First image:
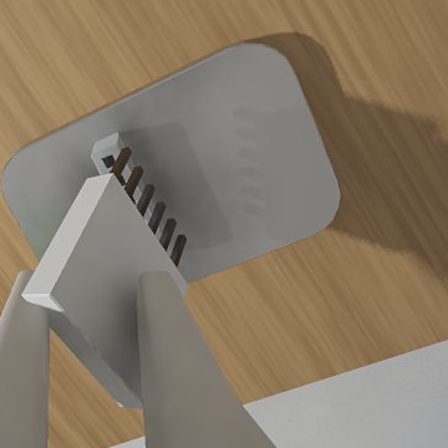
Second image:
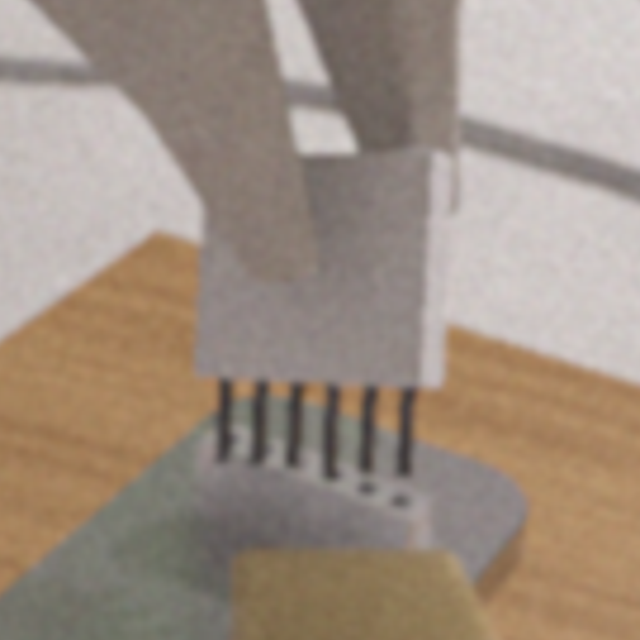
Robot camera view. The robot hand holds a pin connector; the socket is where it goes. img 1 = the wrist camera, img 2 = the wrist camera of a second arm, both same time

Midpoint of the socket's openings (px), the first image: [134, 211]
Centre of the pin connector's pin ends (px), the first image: [156, 195]
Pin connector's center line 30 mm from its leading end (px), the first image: [106, 313]
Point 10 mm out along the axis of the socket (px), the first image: [134, 229]
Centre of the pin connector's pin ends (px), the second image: [310, 470]
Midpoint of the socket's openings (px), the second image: [313, 467]
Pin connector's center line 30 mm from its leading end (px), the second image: [322, 226]
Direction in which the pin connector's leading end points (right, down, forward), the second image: [-0.05, 1.00, 0.03]
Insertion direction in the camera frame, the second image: [-0.04, 0.83, 0.56]
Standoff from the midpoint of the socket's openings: 4.4 mm
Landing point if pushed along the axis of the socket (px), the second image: [308, 499]
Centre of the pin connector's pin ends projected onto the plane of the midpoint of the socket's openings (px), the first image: [155, 189]
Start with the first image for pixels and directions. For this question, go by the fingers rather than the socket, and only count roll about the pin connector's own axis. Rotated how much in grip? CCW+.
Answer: +35.0°
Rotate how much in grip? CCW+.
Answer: -35.0°
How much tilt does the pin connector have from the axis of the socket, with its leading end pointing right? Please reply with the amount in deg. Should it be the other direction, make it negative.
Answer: 19.7
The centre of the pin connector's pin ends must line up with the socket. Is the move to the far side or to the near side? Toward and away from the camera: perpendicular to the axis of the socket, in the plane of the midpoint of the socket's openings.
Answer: Far side
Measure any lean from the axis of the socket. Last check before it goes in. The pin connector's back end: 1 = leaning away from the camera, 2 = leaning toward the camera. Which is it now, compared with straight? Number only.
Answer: 1
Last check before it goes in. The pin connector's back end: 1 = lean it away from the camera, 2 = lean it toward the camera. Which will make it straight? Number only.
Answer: 2
